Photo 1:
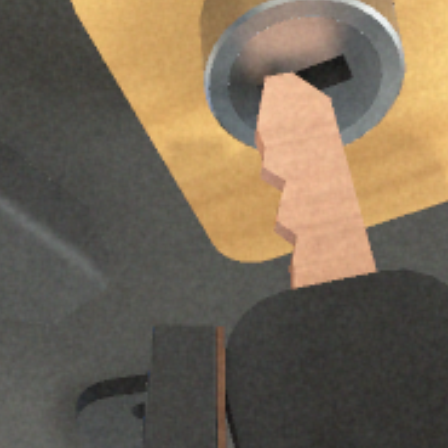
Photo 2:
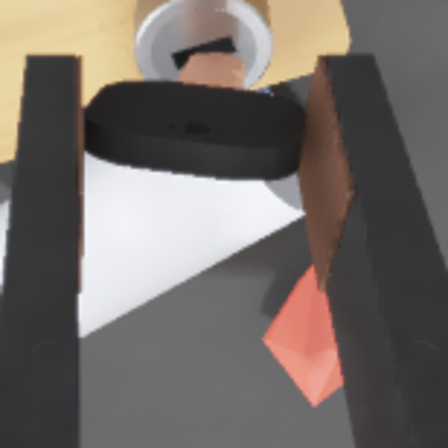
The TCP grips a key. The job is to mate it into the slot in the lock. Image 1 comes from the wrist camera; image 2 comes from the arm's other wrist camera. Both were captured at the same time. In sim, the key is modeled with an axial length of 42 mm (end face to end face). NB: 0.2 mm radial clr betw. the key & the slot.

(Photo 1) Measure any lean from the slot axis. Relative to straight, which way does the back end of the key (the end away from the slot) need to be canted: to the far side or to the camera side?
Camera side
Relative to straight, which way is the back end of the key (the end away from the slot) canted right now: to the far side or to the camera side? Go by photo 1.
Far side
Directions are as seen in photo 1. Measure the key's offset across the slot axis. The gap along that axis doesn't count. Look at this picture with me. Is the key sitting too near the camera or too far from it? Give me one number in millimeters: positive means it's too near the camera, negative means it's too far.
+1.2 mm
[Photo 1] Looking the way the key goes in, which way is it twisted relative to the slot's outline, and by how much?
Clockwise, 23°
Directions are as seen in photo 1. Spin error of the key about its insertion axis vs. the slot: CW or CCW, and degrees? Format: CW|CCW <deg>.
CW 23
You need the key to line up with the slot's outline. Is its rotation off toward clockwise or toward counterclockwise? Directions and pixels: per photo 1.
It's off toward clockwise.
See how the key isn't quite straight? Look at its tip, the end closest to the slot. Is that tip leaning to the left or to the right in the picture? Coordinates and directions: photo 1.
Left
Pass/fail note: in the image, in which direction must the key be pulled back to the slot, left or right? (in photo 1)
Right
